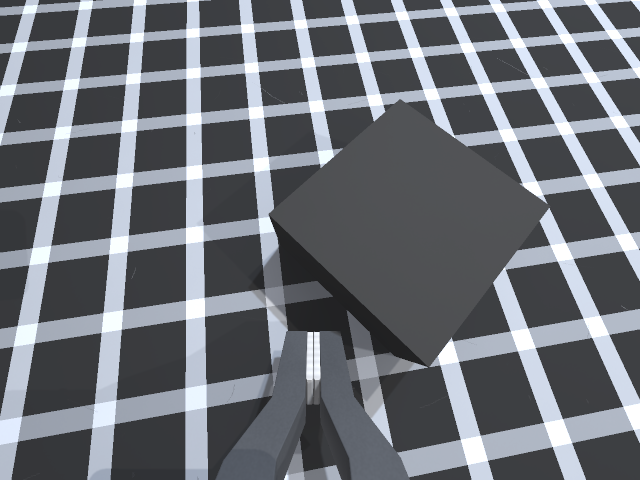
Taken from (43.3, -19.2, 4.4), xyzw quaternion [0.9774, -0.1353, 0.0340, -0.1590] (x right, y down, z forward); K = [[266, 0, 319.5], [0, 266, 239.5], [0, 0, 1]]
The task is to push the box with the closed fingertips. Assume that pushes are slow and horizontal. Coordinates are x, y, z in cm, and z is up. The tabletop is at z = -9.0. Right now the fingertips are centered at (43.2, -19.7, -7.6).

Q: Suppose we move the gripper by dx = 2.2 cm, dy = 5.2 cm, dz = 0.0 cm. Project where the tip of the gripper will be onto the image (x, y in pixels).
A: (328, 221)

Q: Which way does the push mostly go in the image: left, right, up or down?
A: up

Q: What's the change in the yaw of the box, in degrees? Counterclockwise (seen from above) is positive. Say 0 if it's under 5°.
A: -30
